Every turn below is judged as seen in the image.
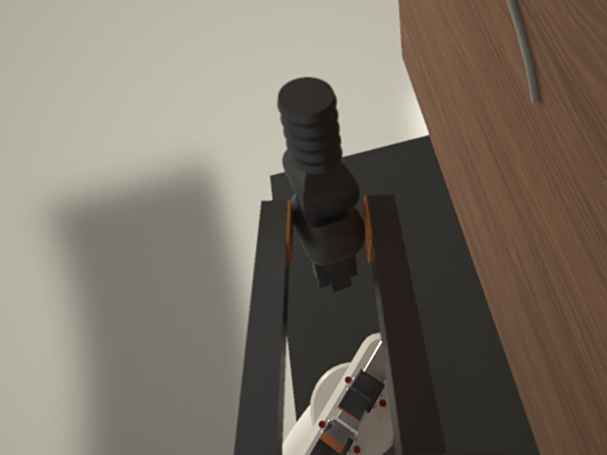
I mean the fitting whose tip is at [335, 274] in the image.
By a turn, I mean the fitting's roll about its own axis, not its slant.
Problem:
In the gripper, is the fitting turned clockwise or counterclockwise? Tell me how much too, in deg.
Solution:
19° counterclockwise
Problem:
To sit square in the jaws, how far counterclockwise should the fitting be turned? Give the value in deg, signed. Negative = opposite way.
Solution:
-19
